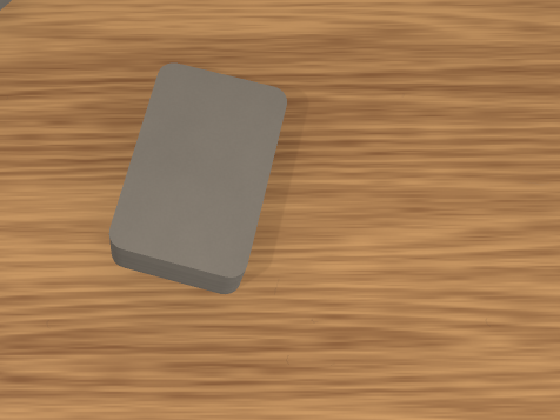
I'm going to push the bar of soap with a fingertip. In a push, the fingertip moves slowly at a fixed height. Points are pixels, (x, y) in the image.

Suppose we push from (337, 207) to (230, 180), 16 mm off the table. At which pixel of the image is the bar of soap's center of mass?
(198, 176)

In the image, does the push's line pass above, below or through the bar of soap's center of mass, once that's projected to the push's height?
Through it

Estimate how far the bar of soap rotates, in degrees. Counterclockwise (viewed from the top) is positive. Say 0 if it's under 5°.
0
